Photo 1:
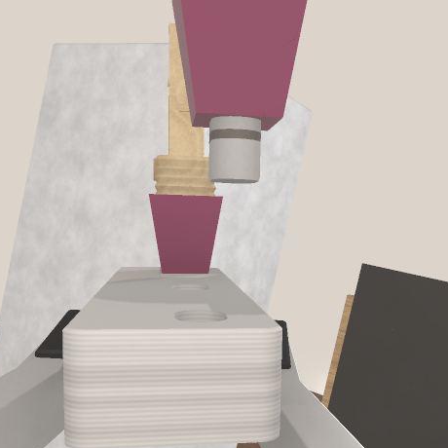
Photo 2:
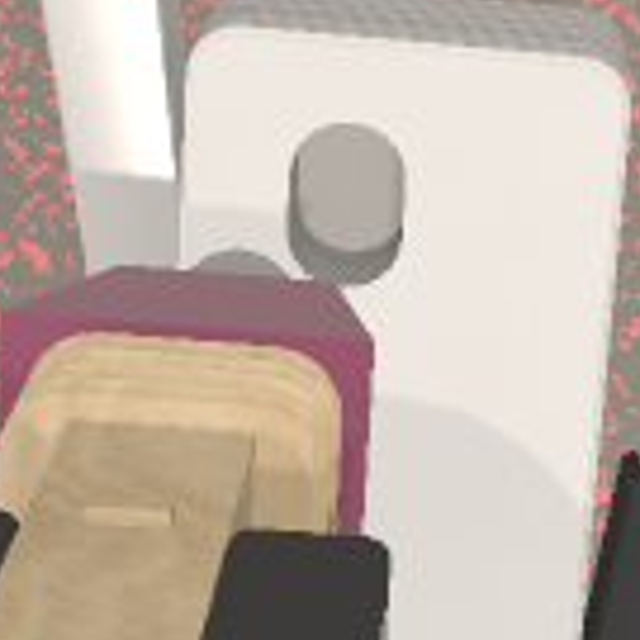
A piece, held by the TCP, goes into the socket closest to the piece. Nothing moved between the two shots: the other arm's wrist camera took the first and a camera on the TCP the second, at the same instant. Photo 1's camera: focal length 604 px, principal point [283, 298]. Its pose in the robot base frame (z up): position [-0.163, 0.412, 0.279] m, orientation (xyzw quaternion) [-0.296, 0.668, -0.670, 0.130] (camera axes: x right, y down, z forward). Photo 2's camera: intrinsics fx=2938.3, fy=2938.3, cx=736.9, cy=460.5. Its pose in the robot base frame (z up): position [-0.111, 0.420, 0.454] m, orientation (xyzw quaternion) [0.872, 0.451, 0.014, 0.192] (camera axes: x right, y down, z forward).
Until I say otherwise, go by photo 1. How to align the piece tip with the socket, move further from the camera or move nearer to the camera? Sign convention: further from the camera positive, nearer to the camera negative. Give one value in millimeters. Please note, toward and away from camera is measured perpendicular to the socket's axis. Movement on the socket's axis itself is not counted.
-3.2
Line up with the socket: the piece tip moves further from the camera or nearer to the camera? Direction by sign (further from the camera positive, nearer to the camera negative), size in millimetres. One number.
-3.2
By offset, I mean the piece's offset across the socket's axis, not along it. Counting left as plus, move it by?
4.8 mm
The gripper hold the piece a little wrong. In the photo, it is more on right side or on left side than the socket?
Right side
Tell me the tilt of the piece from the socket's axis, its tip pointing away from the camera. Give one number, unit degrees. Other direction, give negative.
0
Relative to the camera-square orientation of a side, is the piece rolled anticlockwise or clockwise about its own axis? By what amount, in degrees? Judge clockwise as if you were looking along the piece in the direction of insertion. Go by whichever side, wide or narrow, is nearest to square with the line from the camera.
6 deg anticlockwise
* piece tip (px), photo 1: [233, 181]
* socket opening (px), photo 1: [200, 315]
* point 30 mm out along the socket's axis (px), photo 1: [202, 112]
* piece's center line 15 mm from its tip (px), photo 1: [235, 80]
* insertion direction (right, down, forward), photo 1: [-0.03, 0.99, 0.13]
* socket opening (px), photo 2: [346, 206]
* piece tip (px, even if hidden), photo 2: [238, 333]
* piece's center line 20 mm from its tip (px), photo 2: [201, 448]
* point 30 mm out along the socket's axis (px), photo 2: [311, 347]
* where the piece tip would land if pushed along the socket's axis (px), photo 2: [269, 238]
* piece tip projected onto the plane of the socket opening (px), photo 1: [231, 312]
